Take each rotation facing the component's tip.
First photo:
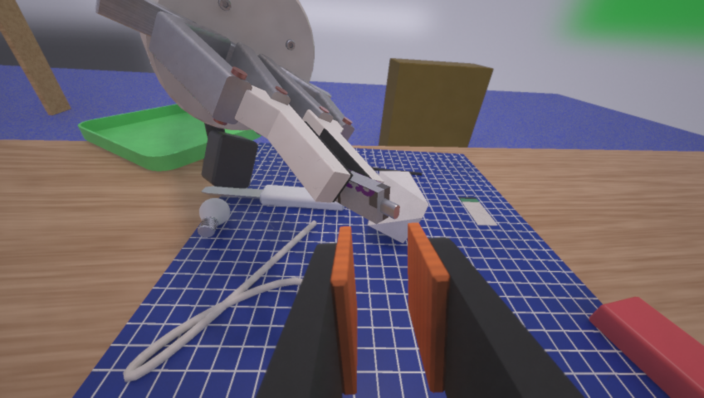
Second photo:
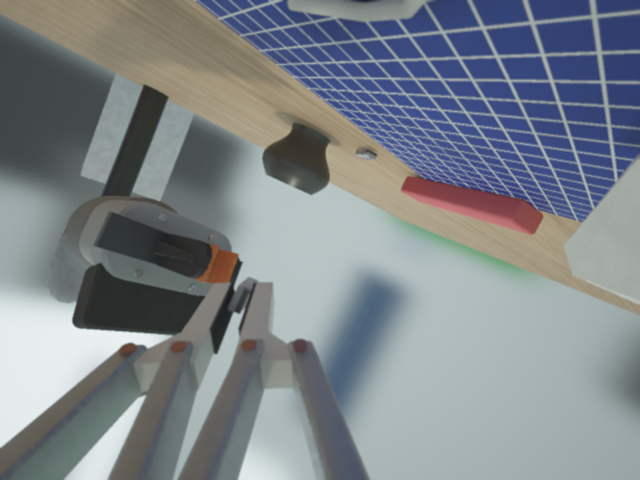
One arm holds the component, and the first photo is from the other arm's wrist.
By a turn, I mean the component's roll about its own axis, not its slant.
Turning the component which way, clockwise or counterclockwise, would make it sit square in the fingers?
clockwise
